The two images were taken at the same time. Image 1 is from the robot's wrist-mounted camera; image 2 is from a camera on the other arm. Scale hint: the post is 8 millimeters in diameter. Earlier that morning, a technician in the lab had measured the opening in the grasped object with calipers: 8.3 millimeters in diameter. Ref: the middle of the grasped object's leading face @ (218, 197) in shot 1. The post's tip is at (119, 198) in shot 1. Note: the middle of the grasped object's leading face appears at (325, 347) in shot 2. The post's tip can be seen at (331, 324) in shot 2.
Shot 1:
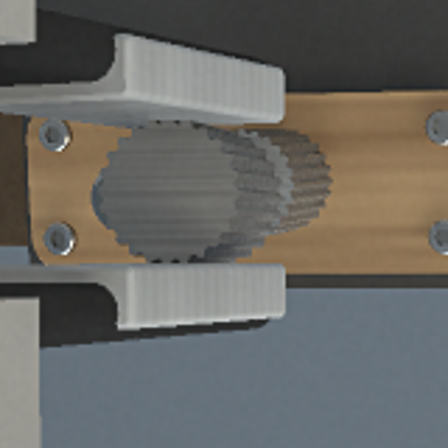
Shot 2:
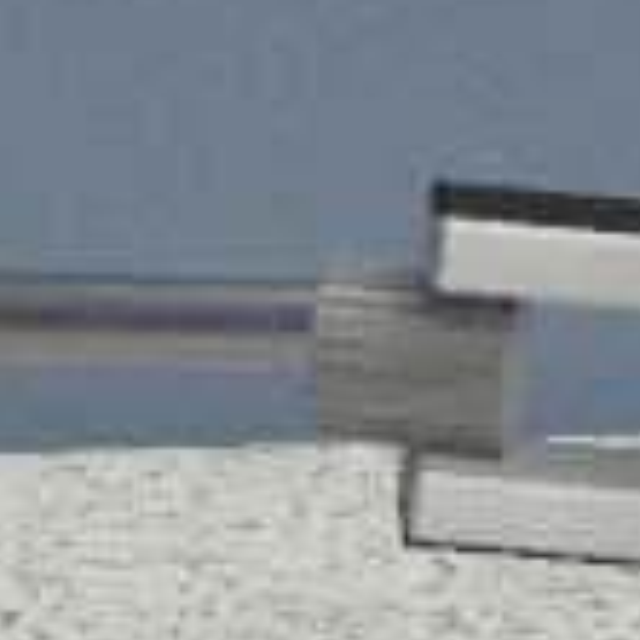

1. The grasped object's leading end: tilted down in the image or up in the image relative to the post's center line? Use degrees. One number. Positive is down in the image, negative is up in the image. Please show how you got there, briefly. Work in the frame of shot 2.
Leading end at (325, 347)
10 mm back along its center line: (437, 362)
If it were straight, that would be at (439, 351)
The difference has a component of 10.9 px down in the image
At about 11.58 px/mm, that's 10.9 / 11.58 = 0.9 mm
Its rear end leans asin(0.9 / 10) = 5° that way, so its leading end points up in the image
=> -5

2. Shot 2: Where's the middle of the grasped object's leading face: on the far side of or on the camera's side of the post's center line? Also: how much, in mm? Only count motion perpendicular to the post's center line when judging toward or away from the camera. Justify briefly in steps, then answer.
Shot 2: leading end at (325, 347), post at (331, 324)
Shot 1: leading end at (218, 197), post at (119, 198)
Let g be the gap along the axis, d the offset away from shot 2's camera, and s the offset downward in shot 2
s ≈ 2.0 mm
In shot 2 it looks -0.4 mm out along the axis: 0.99 g + 0.12 d = -0.4
In shot 1 it looks -11.2 mm out along the axis: 0.43 g + 0.87 d - 0.22 s = -11.2
Solving: g = 1.2 mm, d = -12.9 mm
=> 12.9 mm to the camera's side

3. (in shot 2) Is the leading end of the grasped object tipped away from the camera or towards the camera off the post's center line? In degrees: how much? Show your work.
If it were straight, the grasped object would be seen about 83° from end-on
It's seen about 80° from end-on
Its rear end leans 83 - 80 = 3° towards the camera, so its leading end points away from the camera
=> 3° away
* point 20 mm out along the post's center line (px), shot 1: (36, 208)
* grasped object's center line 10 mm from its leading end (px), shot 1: (189, 194)
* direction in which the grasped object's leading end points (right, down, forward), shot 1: [0.13, -0.02, 0.99]
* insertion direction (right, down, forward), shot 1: [0.21, -0.10, 0.97]
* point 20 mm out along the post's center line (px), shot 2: (548, 331)
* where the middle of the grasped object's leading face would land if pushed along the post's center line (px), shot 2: (314, 347)
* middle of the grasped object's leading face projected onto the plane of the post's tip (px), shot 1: (221, 196)

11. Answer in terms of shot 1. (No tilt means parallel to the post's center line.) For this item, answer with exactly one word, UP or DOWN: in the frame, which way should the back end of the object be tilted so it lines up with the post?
DOWN
